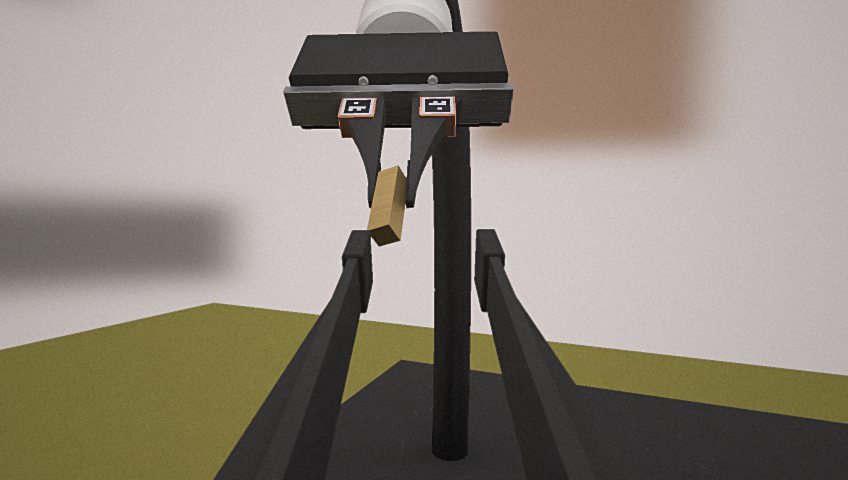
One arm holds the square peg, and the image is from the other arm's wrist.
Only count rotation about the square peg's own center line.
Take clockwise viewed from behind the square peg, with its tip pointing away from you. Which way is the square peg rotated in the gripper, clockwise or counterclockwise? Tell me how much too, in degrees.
clockwise, 24 deg
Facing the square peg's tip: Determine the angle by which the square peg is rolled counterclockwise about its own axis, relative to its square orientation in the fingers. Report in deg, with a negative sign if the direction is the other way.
+24
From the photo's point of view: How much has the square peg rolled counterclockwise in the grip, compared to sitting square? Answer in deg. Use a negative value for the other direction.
+24
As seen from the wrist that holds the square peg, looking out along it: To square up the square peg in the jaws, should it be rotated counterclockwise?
yes
